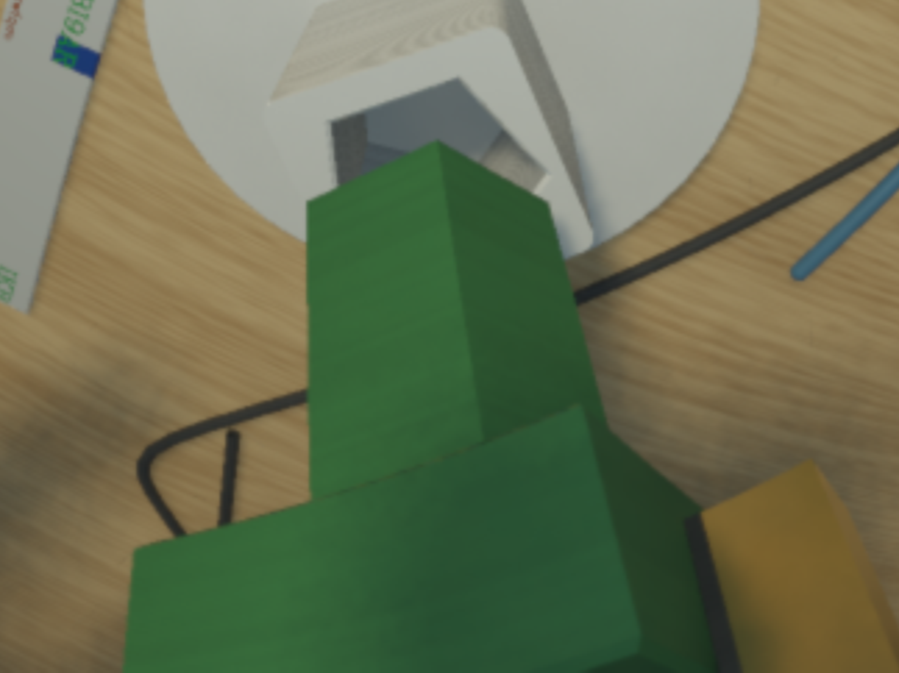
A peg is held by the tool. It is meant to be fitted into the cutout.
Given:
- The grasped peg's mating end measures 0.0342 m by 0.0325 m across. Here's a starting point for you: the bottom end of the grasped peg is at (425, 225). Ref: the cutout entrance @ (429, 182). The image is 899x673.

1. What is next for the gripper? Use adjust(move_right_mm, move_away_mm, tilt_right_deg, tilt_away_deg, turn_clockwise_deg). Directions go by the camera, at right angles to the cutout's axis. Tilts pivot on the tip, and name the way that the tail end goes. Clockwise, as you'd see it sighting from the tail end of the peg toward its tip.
adjust(0.0, 0.0, -9, -16, 9)
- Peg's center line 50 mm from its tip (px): (465, 522)
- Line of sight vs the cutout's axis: 27.1°
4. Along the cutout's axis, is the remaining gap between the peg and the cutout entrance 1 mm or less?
No
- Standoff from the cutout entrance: 14.3 mm
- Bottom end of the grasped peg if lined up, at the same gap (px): (425, 225)
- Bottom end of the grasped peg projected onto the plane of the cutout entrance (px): (430, 182)
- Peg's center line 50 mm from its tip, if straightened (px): (402, 445)
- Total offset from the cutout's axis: 0.0 mm
